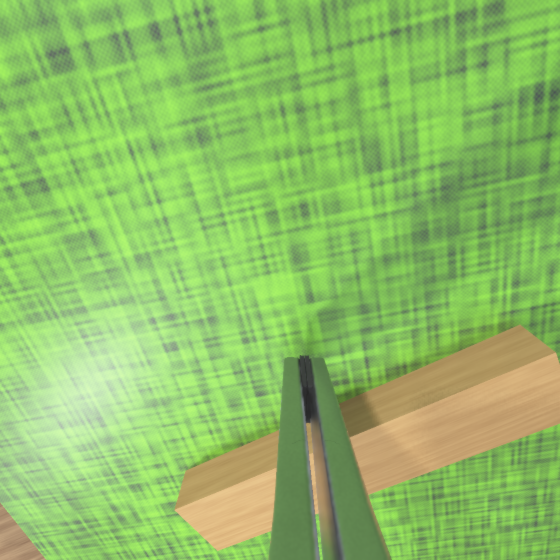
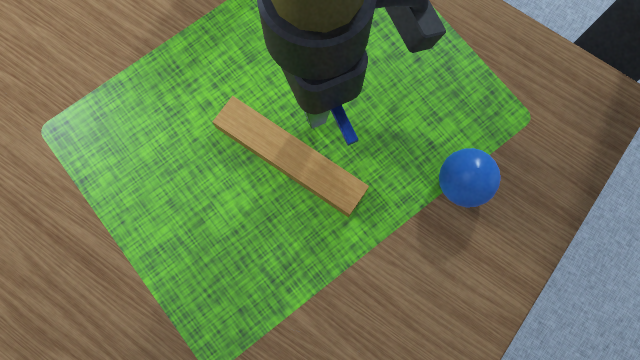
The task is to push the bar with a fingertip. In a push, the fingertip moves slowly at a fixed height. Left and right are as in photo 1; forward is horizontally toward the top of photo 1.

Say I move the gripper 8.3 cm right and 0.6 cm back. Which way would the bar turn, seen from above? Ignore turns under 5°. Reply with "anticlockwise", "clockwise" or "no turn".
clockwise
